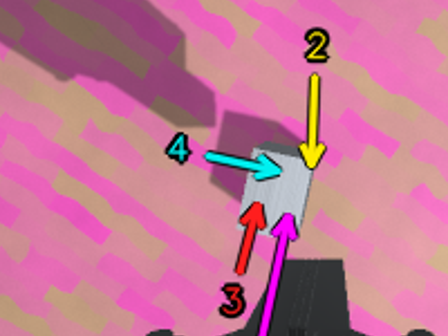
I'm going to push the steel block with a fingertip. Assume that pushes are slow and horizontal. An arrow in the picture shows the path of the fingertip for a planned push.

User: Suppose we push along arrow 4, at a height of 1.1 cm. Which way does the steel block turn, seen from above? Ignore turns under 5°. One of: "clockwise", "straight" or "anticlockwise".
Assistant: clockwise

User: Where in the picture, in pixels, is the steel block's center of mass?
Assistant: [280, 187]

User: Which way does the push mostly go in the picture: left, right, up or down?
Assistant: right

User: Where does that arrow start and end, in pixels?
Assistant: From [208, 156] to [276, 171]
